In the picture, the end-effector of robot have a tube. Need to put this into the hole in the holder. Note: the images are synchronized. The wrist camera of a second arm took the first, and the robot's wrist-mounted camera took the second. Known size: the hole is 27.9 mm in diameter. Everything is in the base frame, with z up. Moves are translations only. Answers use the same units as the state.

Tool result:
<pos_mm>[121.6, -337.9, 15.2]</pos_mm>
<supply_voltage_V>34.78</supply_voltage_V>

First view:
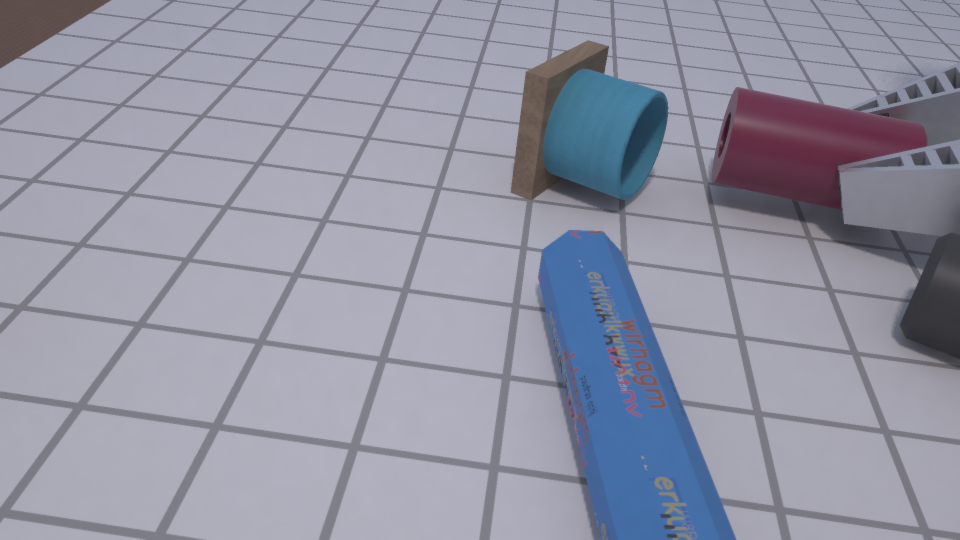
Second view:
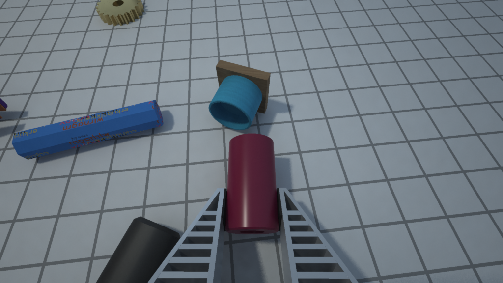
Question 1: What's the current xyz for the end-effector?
[121.6, -337.9, 15.2]
